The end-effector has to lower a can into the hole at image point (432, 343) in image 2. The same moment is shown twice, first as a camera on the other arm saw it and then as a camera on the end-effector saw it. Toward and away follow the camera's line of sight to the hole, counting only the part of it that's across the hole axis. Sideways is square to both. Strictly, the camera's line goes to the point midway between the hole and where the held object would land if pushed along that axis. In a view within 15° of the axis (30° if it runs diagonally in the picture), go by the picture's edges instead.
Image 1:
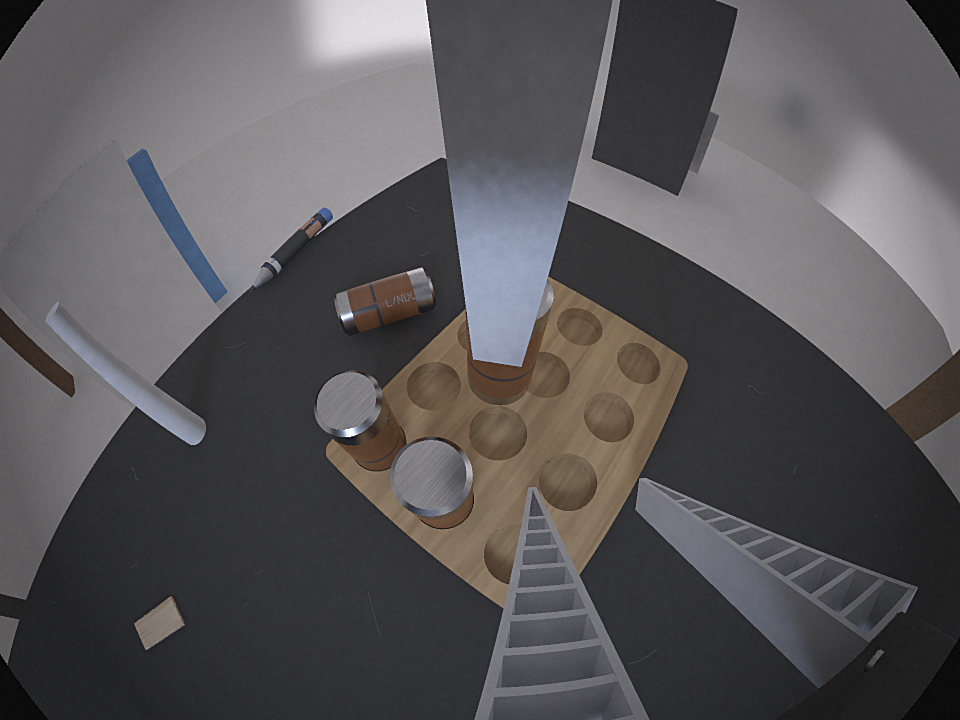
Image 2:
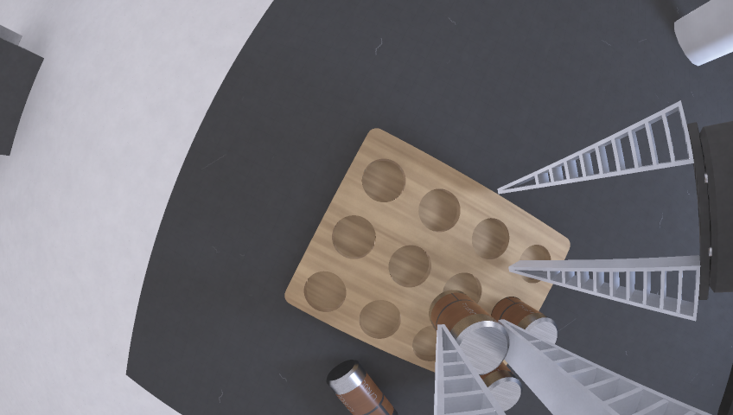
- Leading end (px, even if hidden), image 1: x=498, y=378
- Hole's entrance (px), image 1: x=433, y=385
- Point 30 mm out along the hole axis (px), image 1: x=427, y=354
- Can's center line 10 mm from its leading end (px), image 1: x=500, y=367
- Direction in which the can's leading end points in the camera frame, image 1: [0.00, 0.54, 0.84]
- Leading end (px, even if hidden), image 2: x=450, y=310
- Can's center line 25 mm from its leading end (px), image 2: x=461, y=324
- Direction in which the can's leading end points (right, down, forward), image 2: [0.00, 0.00, 1.00]
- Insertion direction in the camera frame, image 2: [0.00, 0.00, 1.00]
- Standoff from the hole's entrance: 26.0 mm
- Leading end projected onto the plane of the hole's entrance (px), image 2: x=440, y=299
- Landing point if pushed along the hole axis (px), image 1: x=495, y=403

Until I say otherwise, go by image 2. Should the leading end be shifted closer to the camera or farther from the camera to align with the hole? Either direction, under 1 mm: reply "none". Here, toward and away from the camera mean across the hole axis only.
Farther

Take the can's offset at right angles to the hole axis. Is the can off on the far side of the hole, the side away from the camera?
No

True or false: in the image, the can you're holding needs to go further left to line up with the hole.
True

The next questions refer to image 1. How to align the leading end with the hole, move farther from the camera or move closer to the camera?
Farther

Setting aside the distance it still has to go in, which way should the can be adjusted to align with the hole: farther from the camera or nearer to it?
Farther
